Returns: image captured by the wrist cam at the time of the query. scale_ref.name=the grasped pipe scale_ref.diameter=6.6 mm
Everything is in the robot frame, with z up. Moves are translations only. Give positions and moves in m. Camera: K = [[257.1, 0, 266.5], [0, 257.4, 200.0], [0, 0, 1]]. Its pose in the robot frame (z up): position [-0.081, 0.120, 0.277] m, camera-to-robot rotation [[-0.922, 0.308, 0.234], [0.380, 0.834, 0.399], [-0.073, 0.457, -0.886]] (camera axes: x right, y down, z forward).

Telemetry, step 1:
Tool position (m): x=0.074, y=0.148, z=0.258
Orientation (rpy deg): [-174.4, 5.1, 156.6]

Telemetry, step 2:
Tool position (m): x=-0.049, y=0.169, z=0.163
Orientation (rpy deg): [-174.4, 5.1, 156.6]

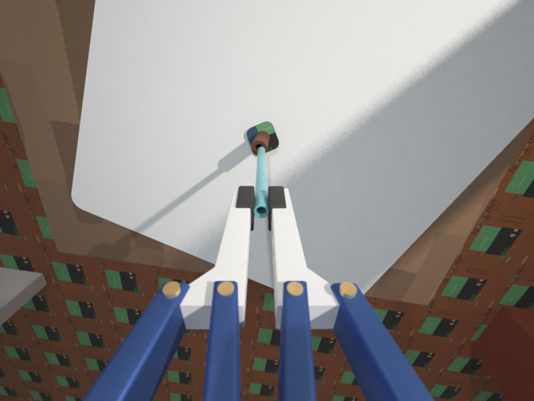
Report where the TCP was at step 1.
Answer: x=0.074, y=0.148, z=0.258
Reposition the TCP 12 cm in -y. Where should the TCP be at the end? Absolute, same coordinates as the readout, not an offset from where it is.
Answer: x=-0.049, y=0.049, z=0.163
